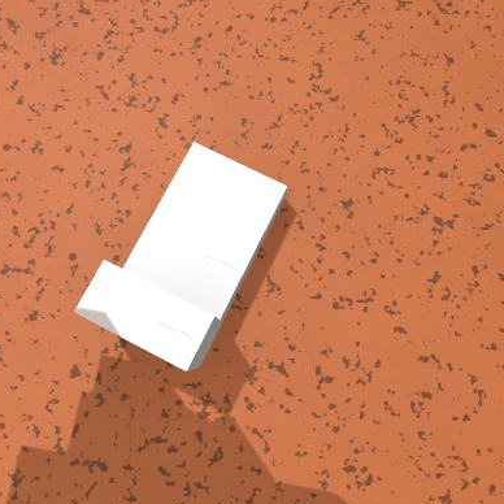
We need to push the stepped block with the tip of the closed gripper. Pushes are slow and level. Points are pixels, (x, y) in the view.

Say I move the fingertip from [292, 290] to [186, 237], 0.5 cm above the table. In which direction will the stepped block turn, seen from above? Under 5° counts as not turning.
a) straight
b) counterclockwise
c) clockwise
b
